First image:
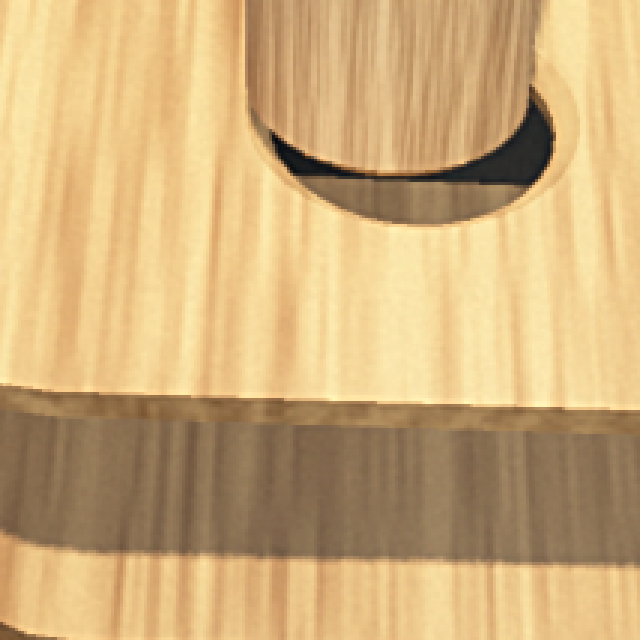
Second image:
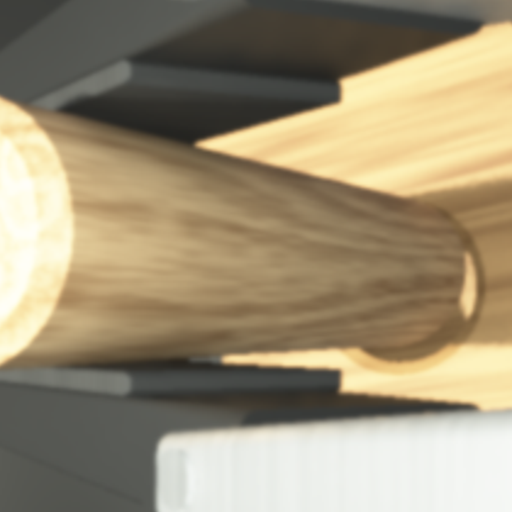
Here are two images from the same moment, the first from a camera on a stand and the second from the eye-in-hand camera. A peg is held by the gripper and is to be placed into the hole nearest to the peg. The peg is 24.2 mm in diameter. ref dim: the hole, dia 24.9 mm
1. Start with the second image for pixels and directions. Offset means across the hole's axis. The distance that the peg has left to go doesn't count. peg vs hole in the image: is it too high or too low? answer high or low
high
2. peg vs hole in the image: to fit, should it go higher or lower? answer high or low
low
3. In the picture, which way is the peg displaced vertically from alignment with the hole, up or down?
Up
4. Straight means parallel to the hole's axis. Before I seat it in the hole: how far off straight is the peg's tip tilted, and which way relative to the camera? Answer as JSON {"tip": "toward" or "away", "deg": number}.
{"tip": "away", "deg": 3}
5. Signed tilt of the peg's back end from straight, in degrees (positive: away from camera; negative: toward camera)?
-3°
